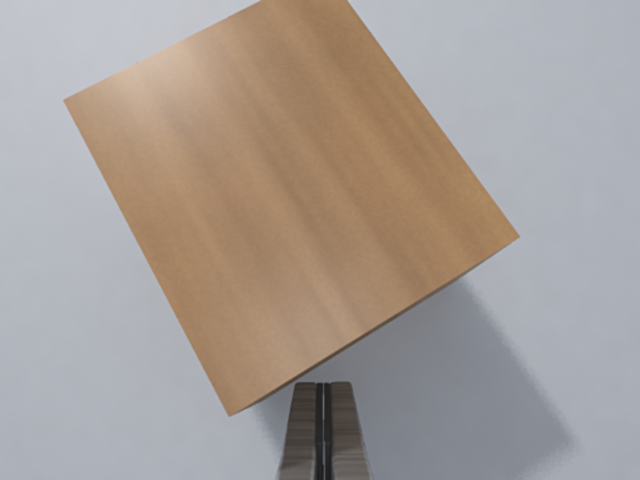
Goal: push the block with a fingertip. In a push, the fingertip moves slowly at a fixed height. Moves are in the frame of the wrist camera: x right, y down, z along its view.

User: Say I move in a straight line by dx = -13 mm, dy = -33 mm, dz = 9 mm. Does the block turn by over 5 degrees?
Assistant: Yes.

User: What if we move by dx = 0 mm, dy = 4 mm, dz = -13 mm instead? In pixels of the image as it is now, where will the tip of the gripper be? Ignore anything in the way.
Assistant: (324, 456)

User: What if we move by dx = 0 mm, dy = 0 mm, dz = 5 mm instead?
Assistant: (323, 412)

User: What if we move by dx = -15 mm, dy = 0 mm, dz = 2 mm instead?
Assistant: (267, 416)
